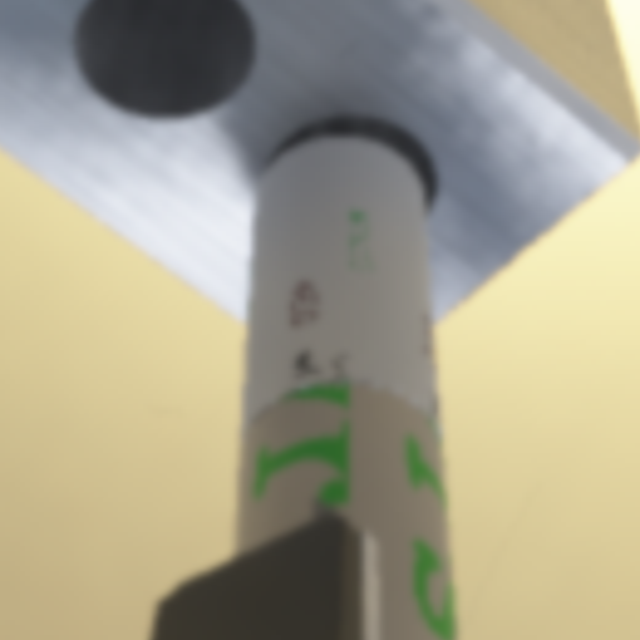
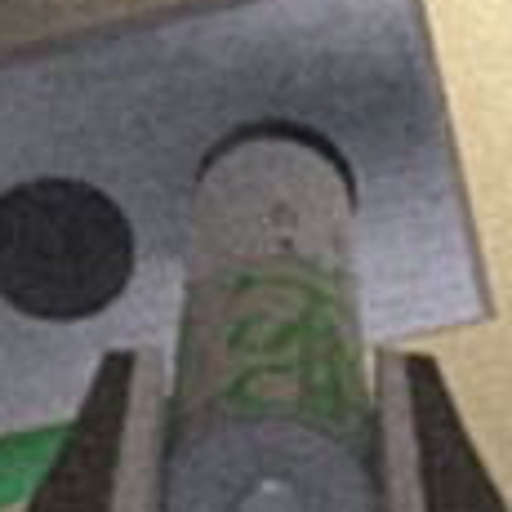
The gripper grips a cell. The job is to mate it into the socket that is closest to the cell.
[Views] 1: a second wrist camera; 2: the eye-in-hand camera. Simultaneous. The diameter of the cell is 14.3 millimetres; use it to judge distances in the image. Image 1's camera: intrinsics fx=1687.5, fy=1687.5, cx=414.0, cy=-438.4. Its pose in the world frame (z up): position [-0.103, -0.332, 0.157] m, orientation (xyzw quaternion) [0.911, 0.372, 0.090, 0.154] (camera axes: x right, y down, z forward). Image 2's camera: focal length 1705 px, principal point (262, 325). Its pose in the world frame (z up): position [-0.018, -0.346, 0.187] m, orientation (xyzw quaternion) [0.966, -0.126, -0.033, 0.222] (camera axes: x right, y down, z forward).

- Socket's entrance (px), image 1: (350, 187)
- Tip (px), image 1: (338, 203)
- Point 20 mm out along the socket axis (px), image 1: (354, 376)
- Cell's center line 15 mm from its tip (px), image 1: (340, 343)
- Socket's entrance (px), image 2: (275, 196)
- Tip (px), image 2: (271, 213)
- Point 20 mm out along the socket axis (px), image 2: (274, 288)
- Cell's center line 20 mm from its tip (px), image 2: (270, 308)
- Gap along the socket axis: 1.7 mm
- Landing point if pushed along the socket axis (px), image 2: (271, 206)
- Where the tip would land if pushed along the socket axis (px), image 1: (338, 189)
